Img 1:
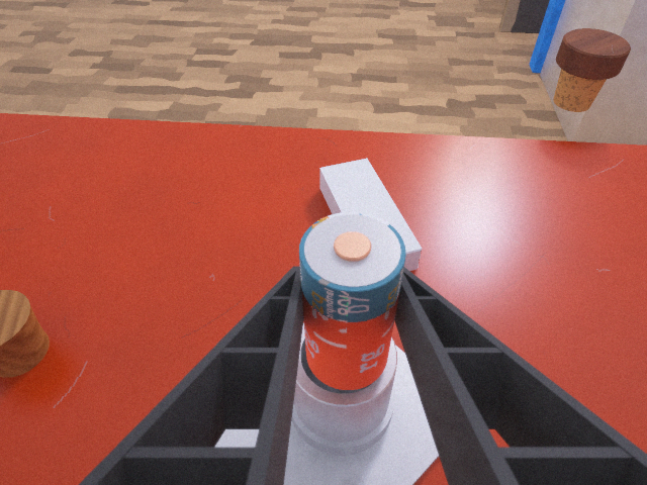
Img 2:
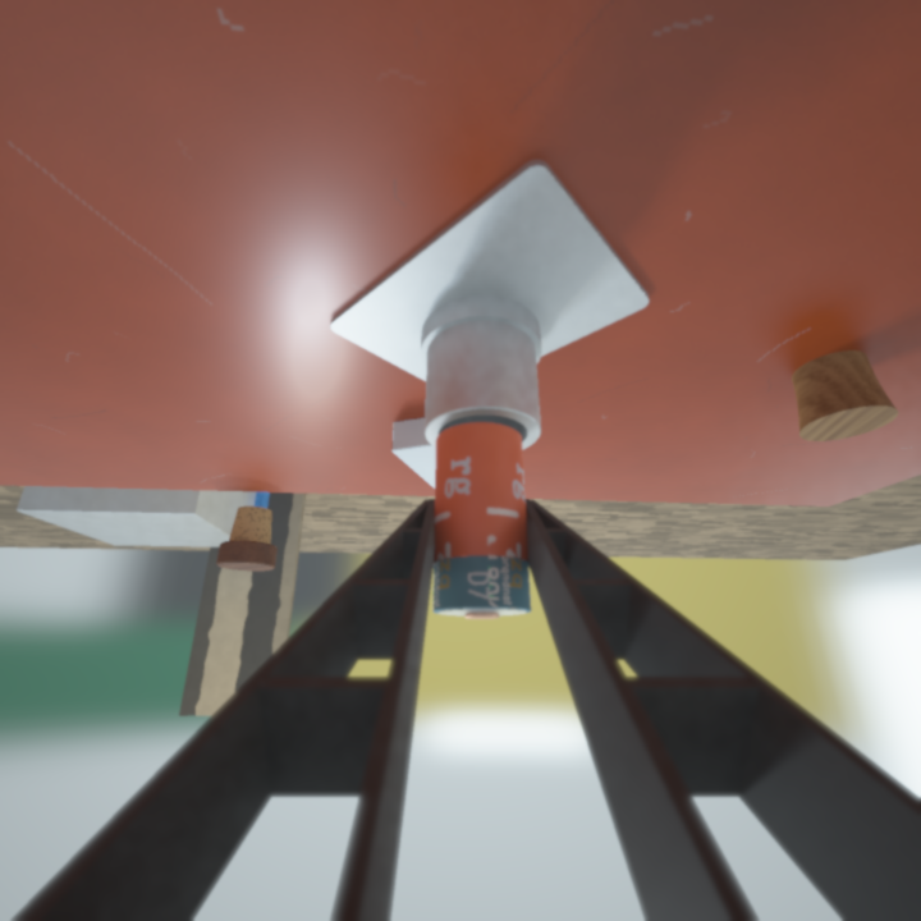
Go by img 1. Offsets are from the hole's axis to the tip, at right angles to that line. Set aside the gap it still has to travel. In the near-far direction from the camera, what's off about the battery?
It's too near the camera.

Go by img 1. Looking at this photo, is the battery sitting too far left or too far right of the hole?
It's sitting too far right.

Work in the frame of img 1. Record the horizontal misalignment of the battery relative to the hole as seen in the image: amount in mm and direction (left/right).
1.3 mm right
